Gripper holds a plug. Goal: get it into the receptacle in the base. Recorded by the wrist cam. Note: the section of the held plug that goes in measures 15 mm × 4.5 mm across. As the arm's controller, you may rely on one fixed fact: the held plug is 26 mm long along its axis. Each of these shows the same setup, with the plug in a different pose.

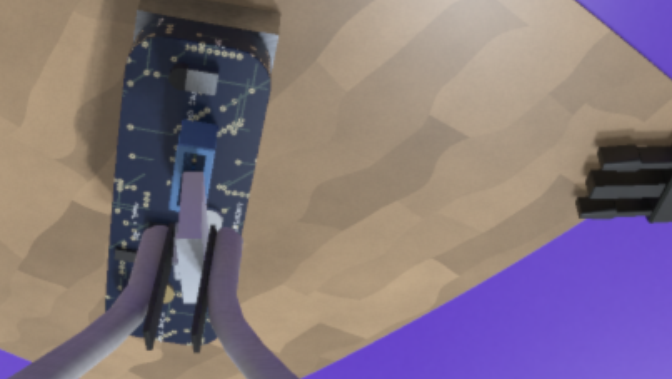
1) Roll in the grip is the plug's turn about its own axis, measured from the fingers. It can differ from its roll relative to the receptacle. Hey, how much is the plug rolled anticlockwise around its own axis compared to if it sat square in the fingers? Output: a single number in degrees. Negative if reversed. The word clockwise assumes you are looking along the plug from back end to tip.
0

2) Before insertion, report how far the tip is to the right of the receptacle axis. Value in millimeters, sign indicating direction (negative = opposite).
1.7

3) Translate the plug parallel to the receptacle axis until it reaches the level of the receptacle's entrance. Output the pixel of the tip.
[198, 181]

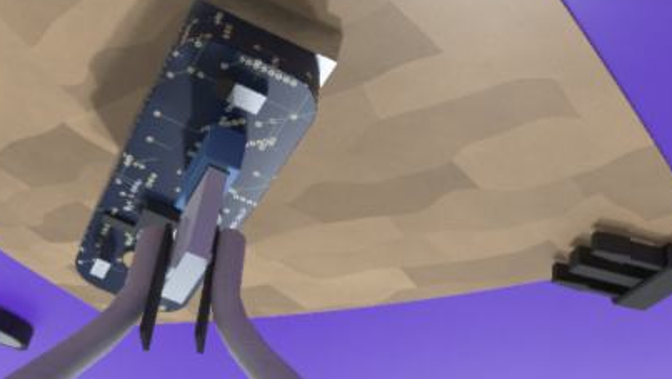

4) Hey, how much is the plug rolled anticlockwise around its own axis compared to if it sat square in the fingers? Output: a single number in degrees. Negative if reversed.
-27

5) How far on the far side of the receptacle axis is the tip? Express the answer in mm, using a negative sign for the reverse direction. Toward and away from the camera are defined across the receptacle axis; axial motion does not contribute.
0.0

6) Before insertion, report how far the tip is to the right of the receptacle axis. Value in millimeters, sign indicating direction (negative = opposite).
0.0

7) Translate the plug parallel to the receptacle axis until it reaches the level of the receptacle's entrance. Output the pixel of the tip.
[206, 189]

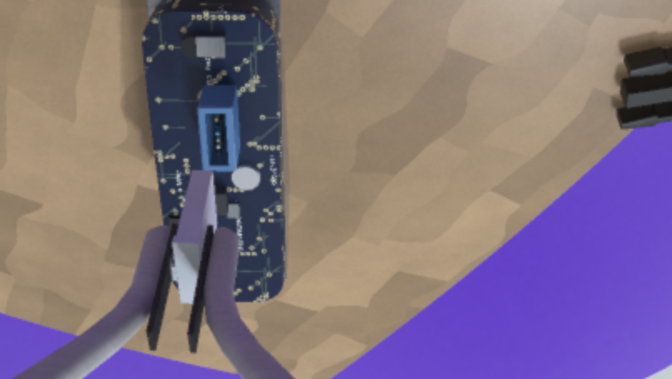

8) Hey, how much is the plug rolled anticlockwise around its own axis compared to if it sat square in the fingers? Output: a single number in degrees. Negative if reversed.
0

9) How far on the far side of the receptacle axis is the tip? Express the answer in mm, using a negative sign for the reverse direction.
0.0

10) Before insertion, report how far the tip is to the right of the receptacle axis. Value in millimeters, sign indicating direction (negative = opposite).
0.0

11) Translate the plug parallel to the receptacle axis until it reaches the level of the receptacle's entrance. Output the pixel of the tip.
[217, 140]

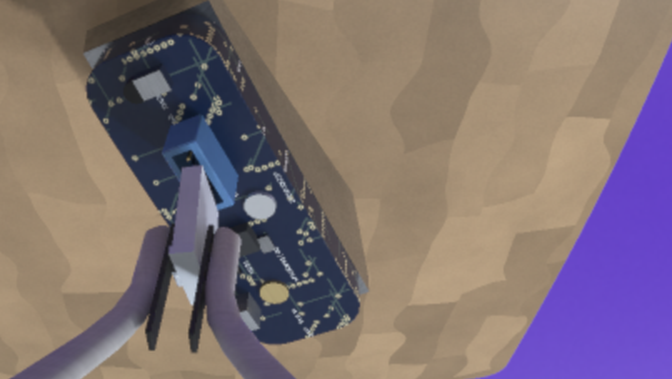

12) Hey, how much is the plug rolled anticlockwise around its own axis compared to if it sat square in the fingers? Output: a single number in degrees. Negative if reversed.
9

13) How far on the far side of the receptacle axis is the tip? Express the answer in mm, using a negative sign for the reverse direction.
1.3

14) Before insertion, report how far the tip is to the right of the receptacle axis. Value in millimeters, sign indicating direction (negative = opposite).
1.1

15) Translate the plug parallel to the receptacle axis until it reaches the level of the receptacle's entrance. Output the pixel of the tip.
[201, 185]

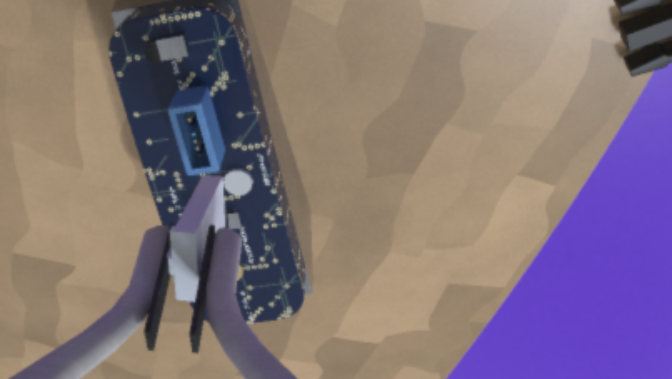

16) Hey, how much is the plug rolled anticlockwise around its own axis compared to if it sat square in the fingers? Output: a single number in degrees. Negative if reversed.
0

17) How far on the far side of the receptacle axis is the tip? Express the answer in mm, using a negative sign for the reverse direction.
2.4

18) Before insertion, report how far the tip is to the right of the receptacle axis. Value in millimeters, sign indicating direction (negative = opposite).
9.6

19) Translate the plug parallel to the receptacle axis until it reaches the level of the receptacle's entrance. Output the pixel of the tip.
[227, 161]

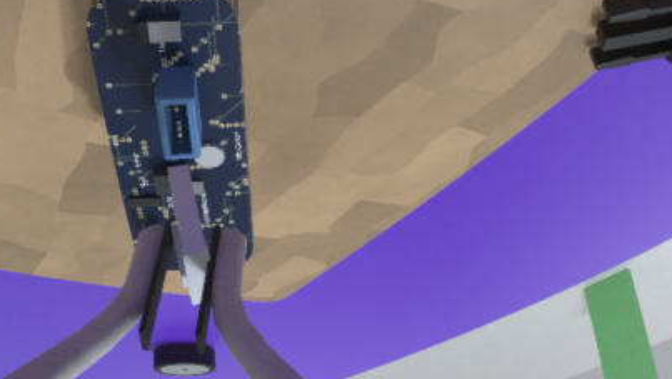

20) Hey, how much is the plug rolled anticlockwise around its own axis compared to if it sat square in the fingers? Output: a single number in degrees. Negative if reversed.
0

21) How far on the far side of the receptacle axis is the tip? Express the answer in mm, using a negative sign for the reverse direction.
6.8

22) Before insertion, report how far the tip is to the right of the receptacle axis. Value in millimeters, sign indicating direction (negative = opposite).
1.2

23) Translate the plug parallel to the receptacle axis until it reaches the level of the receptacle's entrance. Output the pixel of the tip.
[182, 151]

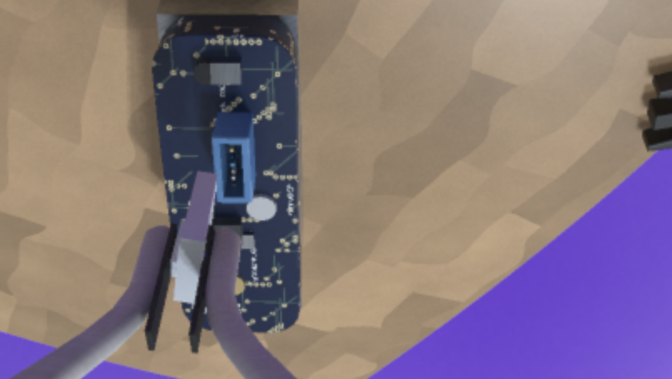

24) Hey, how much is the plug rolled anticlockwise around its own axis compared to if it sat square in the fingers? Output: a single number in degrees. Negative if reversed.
-10

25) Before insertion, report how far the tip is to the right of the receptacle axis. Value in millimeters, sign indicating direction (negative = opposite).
-5.1

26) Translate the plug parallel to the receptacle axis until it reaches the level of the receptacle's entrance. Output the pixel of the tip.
[210, 170]

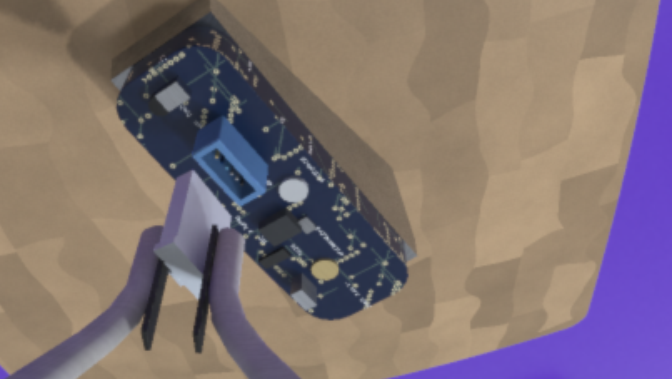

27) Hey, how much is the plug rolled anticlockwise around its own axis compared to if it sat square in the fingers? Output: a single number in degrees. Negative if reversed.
31

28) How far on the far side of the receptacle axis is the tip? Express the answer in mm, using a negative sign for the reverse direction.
-4.5

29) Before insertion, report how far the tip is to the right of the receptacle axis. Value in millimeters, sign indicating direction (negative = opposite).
-4.6

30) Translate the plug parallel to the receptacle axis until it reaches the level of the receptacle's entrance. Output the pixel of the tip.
[213, 156]
